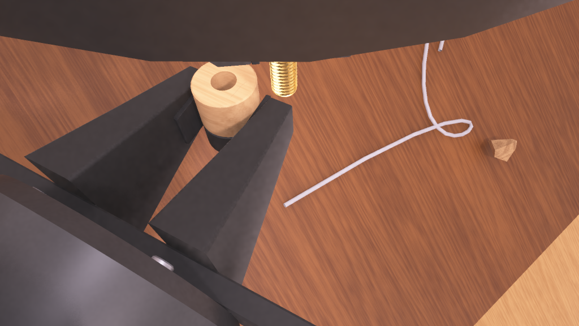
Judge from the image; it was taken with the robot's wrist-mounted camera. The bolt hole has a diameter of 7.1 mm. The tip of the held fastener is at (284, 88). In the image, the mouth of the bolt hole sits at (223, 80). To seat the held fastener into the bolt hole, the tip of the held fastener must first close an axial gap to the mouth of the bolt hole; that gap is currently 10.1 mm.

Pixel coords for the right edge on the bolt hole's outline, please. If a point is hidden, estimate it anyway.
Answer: (236, 78)
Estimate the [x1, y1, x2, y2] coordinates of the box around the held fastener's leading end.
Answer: [272, 78, 296, 97]
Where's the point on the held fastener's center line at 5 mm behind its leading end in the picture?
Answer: (283, 72)
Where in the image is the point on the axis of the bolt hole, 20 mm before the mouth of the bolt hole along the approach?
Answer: (208, 19)
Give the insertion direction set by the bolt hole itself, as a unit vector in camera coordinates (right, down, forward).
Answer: [0.03, 0.53, 0.85]
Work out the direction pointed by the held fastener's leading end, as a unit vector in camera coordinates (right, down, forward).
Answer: [0.03, 0.53, 0.85]
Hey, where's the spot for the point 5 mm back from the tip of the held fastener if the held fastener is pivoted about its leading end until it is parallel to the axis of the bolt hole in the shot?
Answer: (283, 72)
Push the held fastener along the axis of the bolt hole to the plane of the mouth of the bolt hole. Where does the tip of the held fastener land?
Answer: (286, 115)
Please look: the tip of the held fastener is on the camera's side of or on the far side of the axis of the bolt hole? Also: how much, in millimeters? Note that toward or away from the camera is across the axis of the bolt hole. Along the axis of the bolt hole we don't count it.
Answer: 14.9 mm to the camera's side
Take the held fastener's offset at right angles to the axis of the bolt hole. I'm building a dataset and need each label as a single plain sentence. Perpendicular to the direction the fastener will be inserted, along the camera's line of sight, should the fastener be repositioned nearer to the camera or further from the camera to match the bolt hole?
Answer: It should be repositioned further from the camera.
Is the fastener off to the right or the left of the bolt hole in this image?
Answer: The right
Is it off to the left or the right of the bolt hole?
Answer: right
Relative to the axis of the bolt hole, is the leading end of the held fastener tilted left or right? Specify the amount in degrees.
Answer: 0°
